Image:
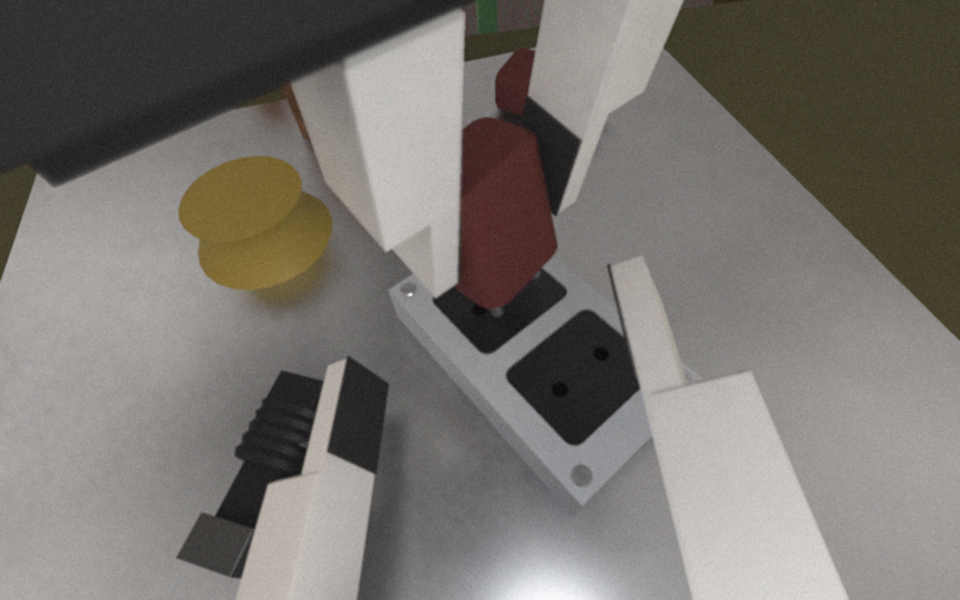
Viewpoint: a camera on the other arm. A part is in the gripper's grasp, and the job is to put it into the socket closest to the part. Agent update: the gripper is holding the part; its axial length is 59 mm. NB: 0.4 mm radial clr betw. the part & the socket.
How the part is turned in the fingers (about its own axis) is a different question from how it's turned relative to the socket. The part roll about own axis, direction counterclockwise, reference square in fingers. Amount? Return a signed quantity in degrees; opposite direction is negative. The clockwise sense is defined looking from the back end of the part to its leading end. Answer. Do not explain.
5
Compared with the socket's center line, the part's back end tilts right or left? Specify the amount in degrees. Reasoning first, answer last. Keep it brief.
Leading end at (516, 293)
50 mm back along its center line: (477, 184)
If it were straight, that would be at (521, 184)
The difference has a component of 44.4 px left
At about 3.86 px/mm, that's 44.4 / 3.86 = 11.5 mm
Its back end leans asin(11.5 / 50) = 13° that way, so its leading end points right
Answer: Left, 13 degrees
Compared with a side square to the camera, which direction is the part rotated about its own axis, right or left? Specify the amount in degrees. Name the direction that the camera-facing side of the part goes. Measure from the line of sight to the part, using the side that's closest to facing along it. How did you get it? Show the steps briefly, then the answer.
Across its leading end, its midline runs from (493, 316) to (538, 271)
Square to the camera, that would run from (484, 304) to (548, 282)
So it's rolled about 32° right
Answer: Right, 32 degrees
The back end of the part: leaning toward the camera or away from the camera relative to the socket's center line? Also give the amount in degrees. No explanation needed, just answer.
Away, 1 degree
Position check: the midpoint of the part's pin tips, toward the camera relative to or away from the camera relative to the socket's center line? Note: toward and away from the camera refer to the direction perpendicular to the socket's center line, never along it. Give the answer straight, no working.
Toward
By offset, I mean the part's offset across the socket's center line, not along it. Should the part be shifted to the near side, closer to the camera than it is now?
No
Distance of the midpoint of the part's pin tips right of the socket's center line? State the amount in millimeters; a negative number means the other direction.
5.9
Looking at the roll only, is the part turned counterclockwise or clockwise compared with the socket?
Counterclockwise
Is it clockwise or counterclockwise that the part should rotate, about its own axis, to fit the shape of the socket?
Clockwise
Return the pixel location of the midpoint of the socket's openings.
(499, 294)
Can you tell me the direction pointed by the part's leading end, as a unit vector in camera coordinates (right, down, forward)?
[0.27, 0.56, 0.79]
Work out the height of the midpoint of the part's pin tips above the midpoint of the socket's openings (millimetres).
4.9 mm
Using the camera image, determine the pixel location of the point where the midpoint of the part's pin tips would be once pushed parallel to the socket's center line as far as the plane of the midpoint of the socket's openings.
(515, 301)
